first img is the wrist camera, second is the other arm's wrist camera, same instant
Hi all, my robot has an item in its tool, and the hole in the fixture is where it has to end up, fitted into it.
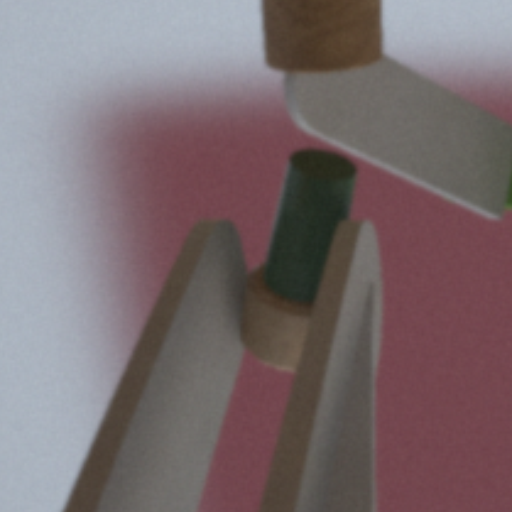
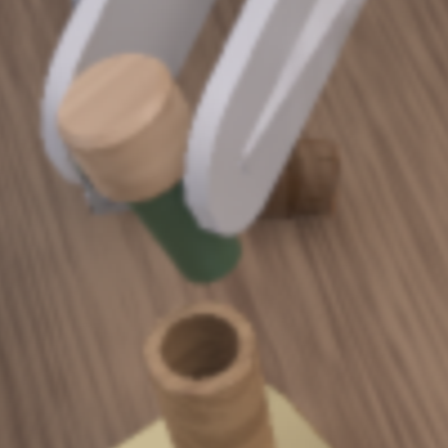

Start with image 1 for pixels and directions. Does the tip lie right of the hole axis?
No
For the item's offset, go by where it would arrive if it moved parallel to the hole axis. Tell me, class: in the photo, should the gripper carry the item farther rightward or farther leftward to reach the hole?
It should carry it farther rightward.
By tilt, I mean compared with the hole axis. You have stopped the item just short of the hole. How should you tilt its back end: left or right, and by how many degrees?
Right, 14°
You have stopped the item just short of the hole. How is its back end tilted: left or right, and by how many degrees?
Left, 14°
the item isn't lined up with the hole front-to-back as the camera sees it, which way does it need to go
back, away from the camera
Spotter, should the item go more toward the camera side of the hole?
No
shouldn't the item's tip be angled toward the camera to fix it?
no
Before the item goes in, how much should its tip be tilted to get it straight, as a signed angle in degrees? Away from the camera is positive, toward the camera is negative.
+8°
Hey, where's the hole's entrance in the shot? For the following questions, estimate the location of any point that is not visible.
(324, 60)
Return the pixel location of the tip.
(323, 164)
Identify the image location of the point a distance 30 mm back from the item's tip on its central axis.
(289, 343)
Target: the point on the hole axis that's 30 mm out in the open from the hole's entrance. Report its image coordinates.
(338, 260)
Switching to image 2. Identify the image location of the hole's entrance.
(200, 346)
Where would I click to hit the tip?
(210, 257)
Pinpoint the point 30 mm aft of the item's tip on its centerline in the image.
(108, 95)
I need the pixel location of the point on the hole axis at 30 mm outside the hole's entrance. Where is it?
(164, 205)
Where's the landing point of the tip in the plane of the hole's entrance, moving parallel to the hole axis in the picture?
(223, 314)
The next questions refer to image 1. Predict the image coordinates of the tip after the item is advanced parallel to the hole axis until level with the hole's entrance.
(317, 71)
